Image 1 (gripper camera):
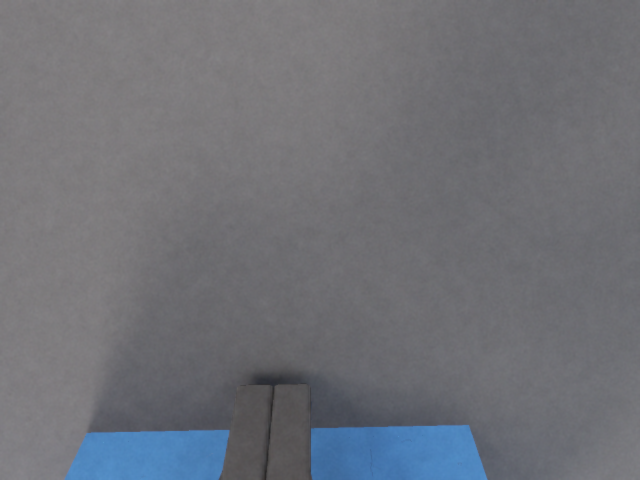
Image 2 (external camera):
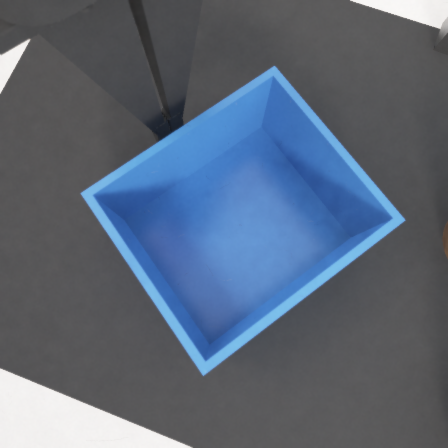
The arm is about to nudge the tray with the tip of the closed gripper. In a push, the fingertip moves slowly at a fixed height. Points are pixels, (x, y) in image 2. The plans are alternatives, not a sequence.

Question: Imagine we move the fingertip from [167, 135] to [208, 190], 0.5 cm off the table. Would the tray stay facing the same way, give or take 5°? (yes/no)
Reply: yes

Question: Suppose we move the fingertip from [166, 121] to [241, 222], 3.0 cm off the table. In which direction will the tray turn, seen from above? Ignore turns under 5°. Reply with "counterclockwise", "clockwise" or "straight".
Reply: straight

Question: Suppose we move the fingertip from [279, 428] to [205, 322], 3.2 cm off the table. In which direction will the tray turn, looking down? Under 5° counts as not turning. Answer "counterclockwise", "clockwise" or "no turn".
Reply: clockwise

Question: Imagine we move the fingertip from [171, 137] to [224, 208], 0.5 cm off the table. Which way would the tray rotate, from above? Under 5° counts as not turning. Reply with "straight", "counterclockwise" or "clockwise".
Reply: straight

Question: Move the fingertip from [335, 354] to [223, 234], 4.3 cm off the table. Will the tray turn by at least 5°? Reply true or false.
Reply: true

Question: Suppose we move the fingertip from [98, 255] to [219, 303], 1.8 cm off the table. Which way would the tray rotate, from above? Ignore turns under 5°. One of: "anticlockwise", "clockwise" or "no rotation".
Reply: anticlockwise

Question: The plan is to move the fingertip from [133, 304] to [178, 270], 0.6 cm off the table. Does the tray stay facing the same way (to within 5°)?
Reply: Yes.

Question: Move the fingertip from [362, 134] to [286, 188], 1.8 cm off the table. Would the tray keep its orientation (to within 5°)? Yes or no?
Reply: Yes

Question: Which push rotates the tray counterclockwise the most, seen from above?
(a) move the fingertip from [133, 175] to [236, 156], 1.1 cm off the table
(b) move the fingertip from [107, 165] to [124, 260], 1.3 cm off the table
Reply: (b)

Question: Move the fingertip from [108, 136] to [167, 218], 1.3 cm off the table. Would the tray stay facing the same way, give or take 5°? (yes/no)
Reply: no

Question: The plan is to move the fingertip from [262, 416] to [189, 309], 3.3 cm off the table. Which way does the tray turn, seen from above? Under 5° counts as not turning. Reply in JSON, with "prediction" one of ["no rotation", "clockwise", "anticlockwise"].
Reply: {"prediction": "clockwise"}

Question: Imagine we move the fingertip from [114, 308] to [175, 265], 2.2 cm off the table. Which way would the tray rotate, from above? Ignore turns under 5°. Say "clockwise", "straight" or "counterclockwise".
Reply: straight

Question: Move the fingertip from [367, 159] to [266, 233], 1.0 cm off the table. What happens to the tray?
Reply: It slides, and turns clockwise by about 10° (seen from above).

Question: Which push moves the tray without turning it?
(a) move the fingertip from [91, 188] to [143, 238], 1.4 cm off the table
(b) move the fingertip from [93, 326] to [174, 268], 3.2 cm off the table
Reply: (b)
